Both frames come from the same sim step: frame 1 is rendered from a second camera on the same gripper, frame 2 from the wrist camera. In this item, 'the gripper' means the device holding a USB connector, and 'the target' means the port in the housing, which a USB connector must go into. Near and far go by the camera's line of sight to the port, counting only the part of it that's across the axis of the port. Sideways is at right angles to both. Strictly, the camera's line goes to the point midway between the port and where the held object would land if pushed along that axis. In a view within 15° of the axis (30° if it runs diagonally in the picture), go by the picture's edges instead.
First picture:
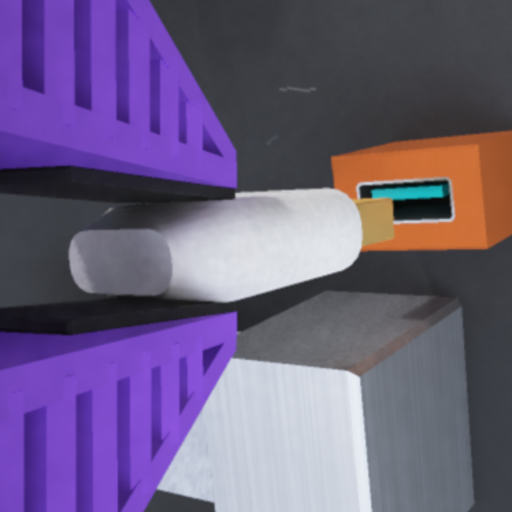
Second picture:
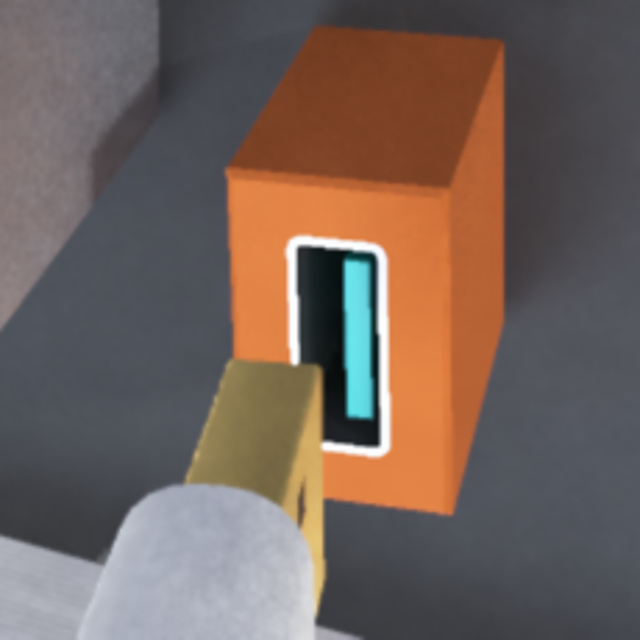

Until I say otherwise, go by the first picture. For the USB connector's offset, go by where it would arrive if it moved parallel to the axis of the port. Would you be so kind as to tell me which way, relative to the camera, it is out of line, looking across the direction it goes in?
Away from the camera
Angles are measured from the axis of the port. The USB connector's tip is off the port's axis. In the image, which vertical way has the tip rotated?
Down
